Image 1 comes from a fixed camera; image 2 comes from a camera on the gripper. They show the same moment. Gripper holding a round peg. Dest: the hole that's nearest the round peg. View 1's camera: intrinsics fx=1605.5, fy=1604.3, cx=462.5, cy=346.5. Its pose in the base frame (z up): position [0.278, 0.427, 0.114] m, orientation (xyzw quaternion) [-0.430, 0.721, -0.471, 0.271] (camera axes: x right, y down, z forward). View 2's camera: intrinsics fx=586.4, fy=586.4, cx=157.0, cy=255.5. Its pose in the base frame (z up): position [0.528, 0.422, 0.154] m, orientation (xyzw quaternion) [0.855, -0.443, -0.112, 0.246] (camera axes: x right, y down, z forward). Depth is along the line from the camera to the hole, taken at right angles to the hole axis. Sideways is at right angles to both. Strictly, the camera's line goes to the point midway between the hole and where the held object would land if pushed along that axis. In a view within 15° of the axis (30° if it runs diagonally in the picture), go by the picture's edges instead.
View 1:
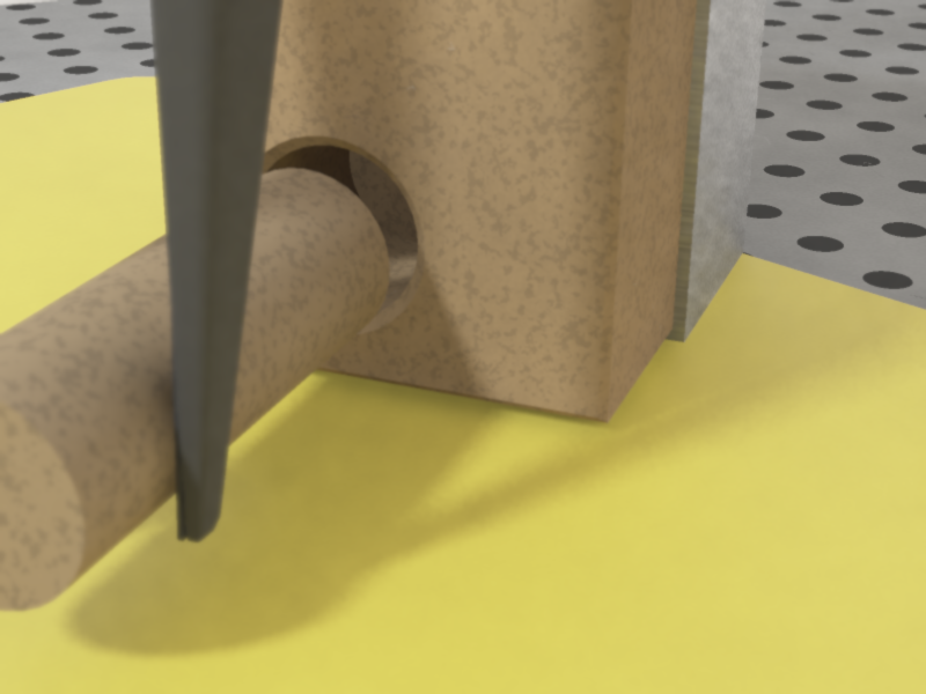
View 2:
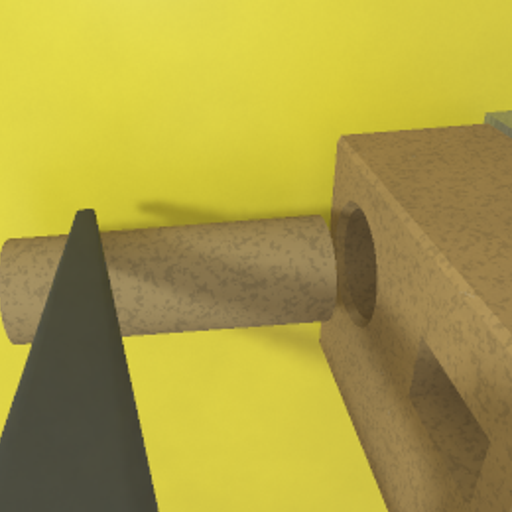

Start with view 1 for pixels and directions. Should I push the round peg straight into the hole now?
Yes. It's lined up and straight, so push it straight in.

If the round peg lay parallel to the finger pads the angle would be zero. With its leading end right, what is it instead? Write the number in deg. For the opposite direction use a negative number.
0
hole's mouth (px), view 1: [328, 237]
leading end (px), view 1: [305, 256]
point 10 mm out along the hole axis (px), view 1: [299, 258]
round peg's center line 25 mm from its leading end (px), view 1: [224, 316]
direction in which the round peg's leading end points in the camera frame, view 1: [0.36, -0.38, 0.85]
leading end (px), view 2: [320, 267]
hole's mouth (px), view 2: [354, 264]
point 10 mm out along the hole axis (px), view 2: [315, 267]
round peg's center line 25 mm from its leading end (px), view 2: [224, 275]
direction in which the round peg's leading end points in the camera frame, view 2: [1.00, -0.08, -0.01]
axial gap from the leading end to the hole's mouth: 9 mm
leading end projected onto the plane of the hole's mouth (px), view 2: [353, 265]
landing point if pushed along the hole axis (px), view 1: [330, 238]
